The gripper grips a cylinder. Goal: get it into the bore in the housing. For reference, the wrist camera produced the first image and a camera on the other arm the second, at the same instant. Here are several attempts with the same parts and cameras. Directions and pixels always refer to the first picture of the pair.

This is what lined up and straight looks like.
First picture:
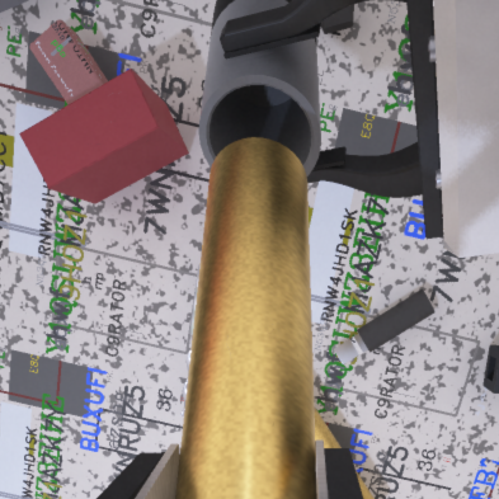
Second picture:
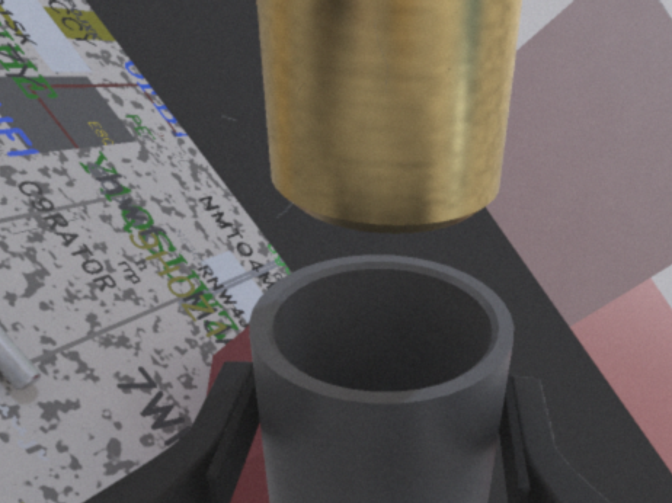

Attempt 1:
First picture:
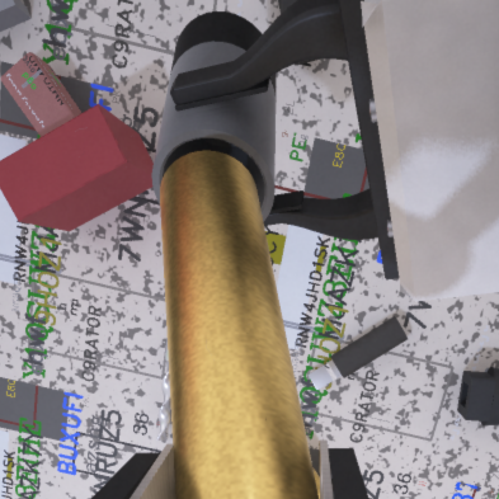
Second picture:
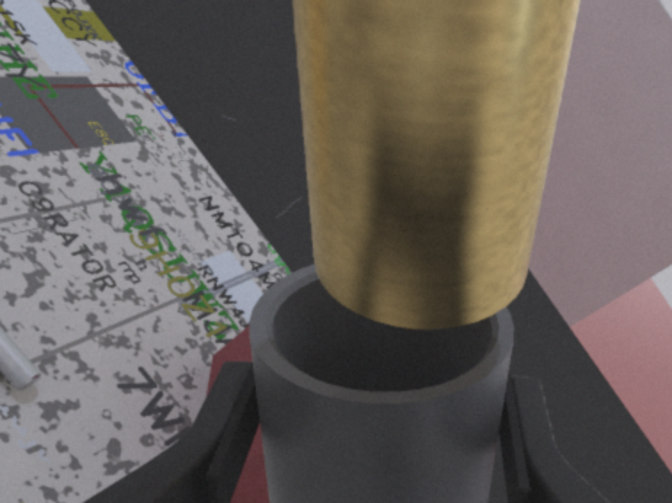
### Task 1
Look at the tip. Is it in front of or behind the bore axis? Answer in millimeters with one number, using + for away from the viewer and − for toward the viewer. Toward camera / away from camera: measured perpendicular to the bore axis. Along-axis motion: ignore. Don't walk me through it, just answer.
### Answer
-4.5
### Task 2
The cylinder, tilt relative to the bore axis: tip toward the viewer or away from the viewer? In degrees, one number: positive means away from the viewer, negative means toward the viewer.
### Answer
4
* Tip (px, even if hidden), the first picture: [209, 193]
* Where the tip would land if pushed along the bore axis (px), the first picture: [211, 174]

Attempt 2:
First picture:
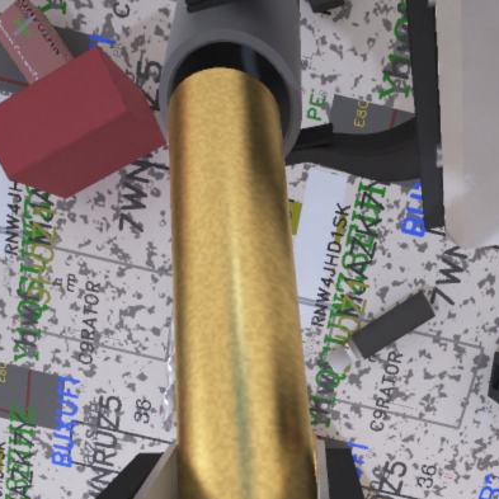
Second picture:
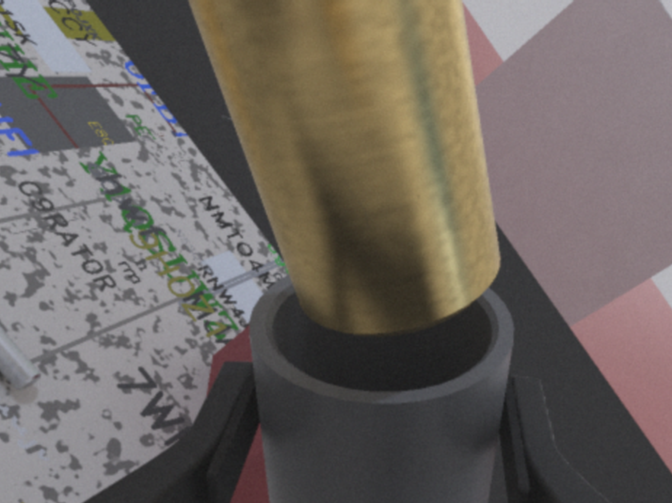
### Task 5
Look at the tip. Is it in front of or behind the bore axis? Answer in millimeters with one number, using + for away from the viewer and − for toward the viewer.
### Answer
-1.7
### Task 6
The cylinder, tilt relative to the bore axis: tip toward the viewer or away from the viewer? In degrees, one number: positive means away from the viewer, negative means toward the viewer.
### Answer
-12
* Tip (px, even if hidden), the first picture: [224, 114]
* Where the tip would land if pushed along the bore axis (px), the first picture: [225, 103]

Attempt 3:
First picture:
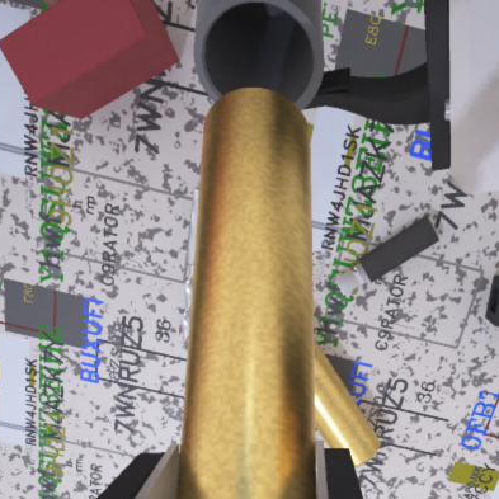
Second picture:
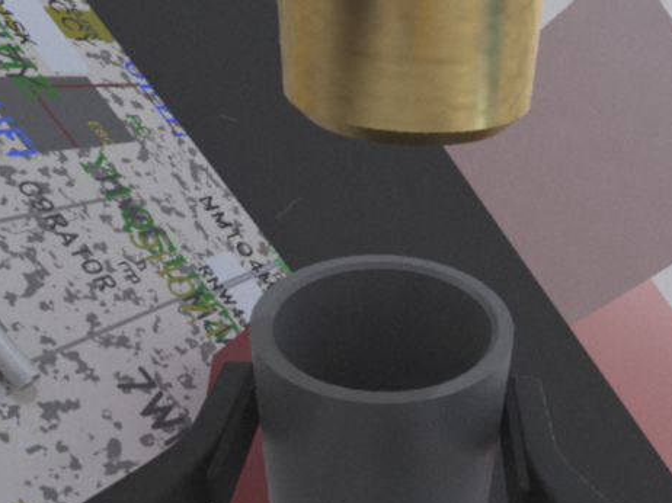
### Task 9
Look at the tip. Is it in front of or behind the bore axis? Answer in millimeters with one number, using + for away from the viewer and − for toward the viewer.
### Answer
-2.2
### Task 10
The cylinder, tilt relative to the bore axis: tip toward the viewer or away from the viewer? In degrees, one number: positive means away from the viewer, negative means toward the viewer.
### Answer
-1
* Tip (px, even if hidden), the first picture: [257, 132]
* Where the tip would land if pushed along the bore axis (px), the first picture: [258, 56]

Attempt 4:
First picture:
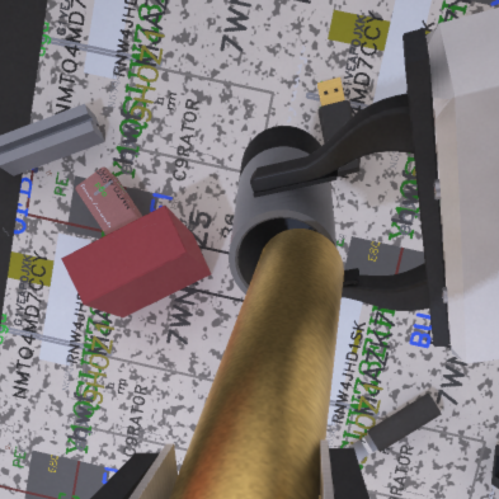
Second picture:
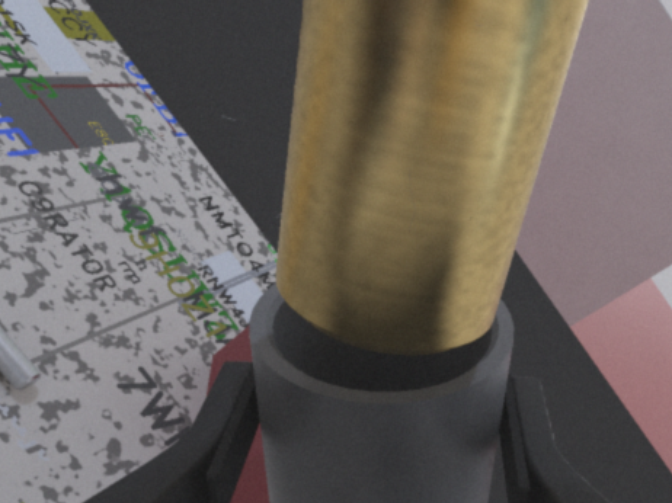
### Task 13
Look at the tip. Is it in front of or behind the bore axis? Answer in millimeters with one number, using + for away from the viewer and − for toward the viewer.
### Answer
-2.1
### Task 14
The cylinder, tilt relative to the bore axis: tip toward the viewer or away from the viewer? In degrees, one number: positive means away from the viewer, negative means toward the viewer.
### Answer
7
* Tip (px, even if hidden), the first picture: [301, 268]
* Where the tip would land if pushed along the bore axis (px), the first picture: [301, 257]

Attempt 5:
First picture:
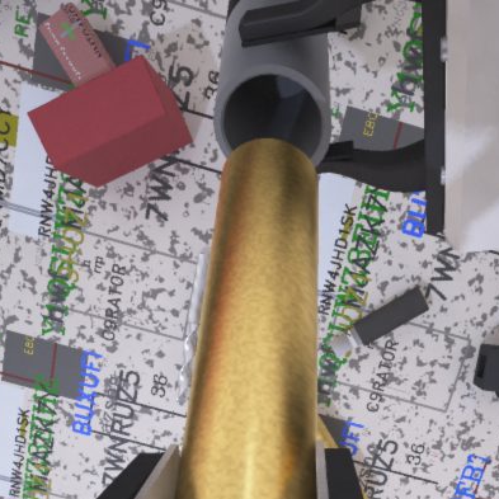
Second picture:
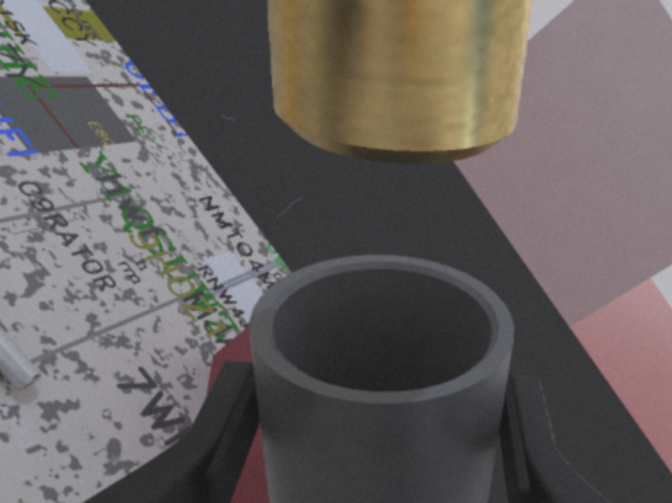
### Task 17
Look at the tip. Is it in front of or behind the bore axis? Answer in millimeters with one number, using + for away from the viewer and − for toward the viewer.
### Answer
-1.0
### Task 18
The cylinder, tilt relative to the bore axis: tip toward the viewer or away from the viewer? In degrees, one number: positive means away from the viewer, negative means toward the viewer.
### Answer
0
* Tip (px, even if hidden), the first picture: [270, 181]
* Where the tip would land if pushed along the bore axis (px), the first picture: [273, 126]
